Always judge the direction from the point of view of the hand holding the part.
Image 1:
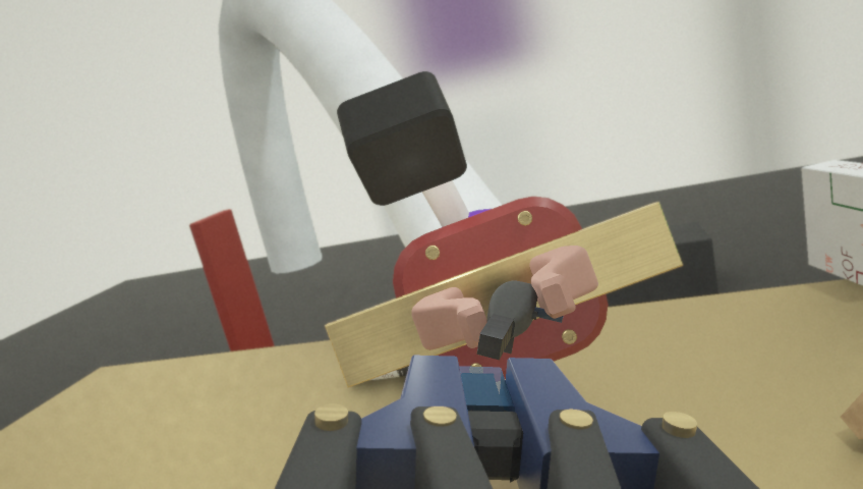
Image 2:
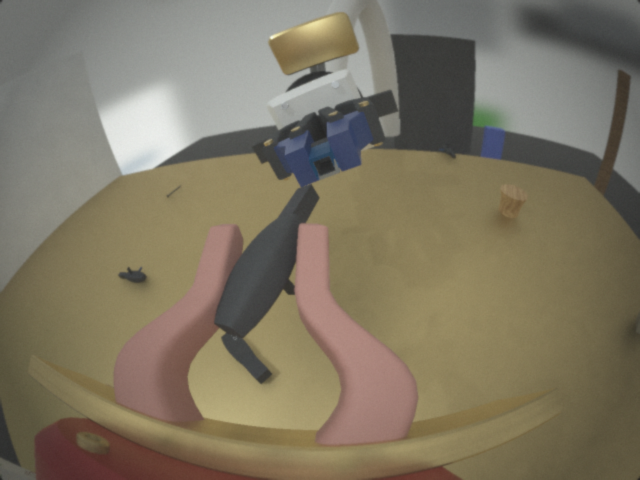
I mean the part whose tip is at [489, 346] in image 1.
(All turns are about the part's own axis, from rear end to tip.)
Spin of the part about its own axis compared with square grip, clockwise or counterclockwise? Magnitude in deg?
counterclockwise, 30 degrees
